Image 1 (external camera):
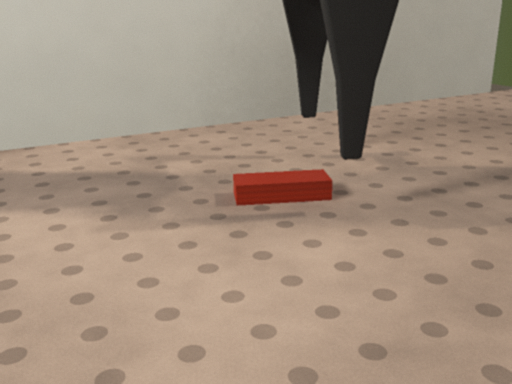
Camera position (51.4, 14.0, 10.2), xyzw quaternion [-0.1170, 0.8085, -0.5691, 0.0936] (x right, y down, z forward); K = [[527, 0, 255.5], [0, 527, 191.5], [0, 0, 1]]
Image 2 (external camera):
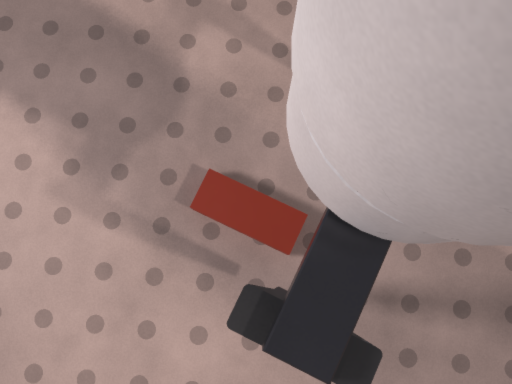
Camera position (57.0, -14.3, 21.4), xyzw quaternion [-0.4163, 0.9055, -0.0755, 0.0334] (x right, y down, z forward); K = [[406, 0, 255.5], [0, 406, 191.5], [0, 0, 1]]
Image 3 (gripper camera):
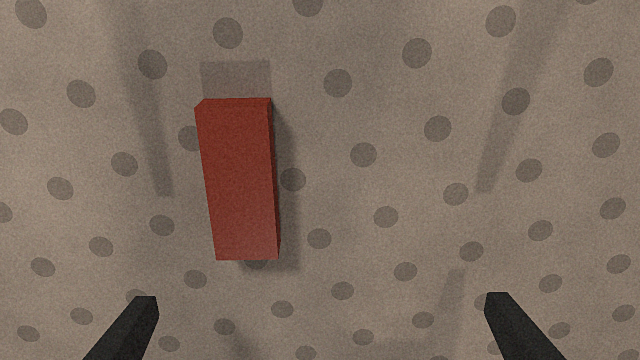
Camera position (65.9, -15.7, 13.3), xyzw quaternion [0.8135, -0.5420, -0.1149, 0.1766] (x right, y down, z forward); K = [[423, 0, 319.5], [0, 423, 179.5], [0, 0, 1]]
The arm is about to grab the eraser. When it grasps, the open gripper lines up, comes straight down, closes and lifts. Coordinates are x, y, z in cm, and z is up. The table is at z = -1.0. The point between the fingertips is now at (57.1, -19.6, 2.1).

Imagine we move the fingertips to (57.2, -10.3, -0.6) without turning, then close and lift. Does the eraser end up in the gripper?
No

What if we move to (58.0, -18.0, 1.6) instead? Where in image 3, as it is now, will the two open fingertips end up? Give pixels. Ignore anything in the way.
(123, 260) and (453, 256)

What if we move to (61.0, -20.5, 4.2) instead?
(200, 261) and (626, 256)

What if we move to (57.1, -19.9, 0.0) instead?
(186, 271) and (474, 268)
